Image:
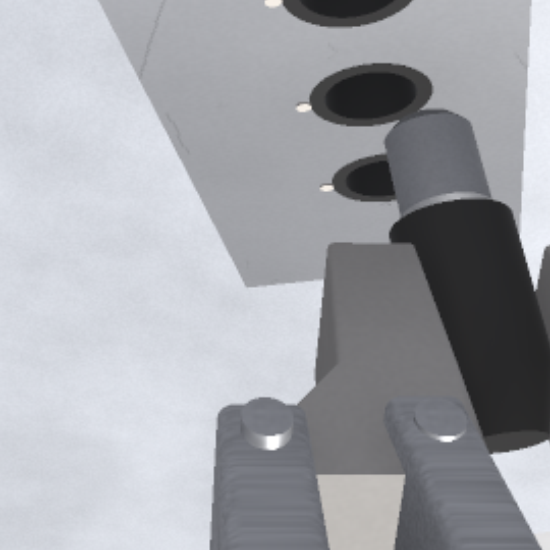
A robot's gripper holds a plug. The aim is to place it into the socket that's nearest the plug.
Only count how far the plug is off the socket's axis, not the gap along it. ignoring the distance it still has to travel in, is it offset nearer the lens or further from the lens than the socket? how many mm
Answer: further from the lens, 2 mm

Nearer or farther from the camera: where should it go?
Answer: nearer

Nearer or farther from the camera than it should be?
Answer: farther

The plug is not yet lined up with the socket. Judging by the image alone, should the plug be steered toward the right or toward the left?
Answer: Toward the left

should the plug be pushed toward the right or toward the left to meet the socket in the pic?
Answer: toward the left

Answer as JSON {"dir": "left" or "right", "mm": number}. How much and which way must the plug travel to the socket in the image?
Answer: {"dir": "left", "mm": 6}

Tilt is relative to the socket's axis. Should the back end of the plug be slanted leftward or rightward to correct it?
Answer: It should be slanted leftward.
